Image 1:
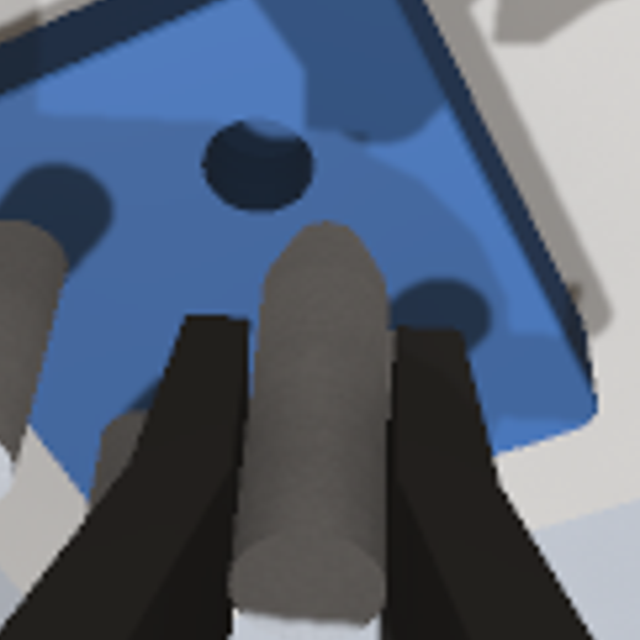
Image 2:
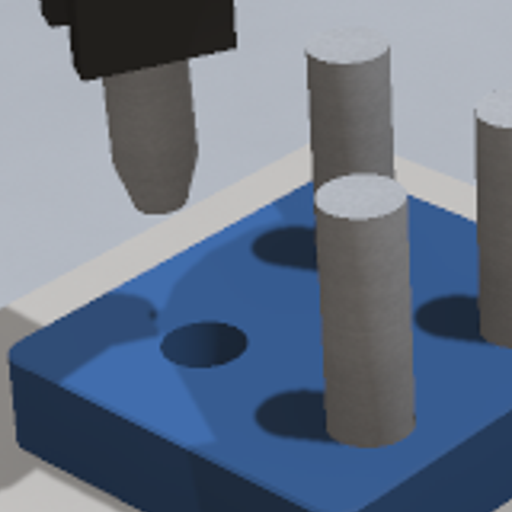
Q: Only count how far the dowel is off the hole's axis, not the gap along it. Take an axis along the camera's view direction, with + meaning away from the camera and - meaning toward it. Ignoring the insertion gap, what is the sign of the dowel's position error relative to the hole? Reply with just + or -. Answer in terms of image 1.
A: -
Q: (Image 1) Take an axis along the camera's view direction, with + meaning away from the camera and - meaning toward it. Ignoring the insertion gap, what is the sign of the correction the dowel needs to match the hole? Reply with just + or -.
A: +
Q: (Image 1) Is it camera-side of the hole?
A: Yes.
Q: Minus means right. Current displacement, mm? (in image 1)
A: -7.1 mm
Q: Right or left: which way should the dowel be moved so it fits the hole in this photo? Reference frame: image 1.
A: left
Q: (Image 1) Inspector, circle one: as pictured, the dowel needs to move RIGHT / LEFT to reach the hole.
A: Left
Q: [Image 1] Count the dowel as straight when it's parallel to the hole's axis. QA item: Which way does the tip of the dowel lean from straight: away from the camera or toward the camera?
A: The tip leans 2° away from the camera.
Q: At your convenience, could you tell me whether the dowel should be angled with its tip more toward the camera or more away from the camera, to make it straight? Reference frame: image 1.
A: Toward
